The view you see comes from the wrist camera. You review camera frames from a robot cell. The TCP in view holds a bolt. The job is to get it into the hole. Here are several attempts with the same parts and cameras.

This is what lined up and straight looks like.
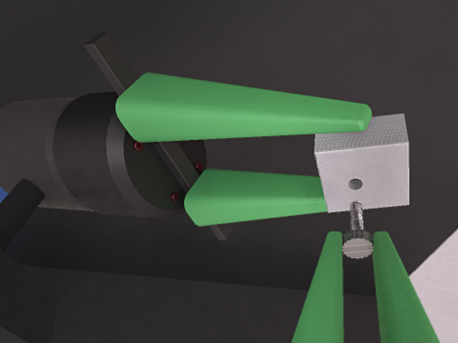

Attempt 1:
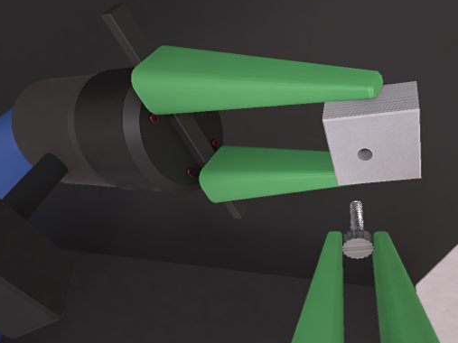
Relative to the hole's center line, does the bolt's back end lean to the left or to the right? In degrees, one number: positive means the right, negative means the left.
3.4

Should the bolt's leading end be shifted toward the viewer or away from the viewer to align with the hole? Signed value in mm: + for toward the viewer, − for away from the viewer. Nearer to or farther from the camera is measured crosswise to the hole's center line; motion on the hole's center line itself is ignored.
10

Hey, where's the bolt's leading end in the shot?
[356, 204]

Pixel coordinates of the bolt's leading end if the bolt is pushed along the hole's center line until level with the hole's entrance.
[357, 173]
